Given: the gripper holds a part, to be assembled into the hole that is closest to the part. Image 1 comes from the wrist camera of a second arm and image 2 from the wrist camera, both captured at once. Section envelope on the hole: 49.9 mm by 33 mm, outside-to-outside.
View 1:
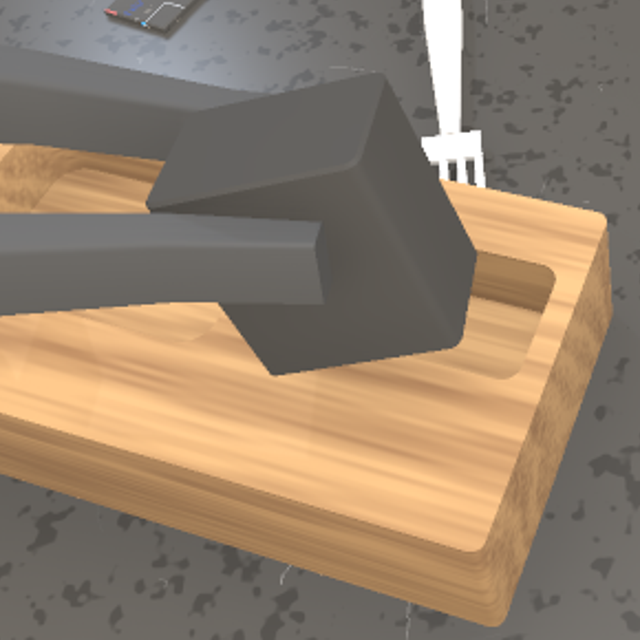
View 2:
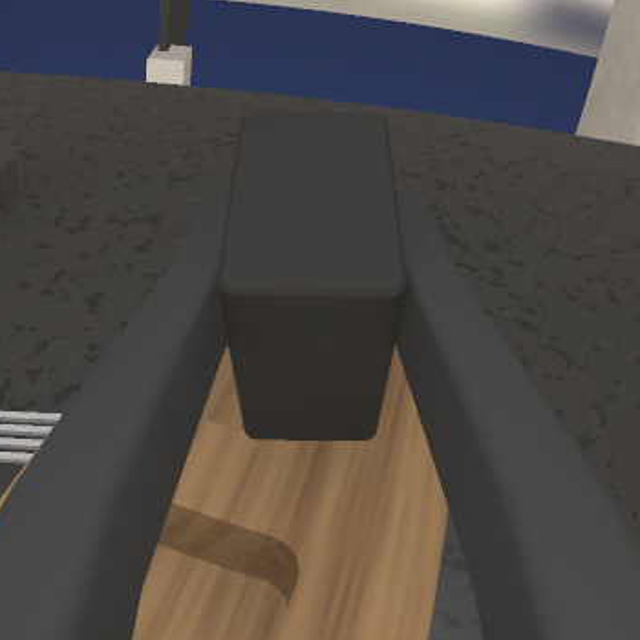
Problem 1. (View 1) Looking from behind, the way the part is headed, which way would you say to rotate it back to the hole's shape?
Clockwise.

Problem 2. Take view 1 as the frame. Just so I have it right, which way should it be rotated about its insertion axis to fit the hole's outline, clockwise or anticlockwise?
Clockwise

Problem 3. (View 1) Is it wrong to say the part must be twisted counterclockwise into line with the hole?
Yes

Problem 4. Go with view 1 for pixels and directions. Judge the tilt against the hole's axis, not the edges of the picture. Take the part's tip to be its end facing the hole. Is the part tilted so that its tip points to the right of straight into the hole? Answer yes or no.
yes

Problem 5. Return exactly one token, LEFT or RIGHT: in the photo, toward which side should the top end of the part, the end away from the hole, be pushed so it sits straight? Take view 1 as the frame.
RIGHT

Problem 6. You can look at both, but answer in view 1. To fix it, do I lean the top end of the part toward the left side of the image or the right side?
Right side

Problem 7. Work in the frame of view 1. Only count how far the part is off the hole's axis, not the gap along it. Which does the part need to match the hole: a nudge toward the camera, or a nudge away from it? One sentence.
It needs a nudge away from the camera.

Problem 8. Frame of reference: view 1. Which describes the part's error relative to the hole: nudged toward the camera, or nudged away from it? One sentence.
It's nudged toward the camera.

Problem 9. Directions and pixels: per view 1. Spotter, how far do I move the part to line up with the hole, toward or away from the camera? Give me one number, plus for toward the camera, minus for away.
-8 mm

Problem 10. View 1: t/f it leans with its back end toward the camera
false

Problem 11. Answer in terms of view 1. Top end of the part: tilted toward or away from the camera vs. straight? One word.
away

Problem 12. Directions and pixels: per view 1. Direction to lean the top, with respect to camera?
Toward the camera.

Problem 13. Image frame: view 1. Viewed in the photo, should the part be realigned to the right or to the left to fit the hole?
Right
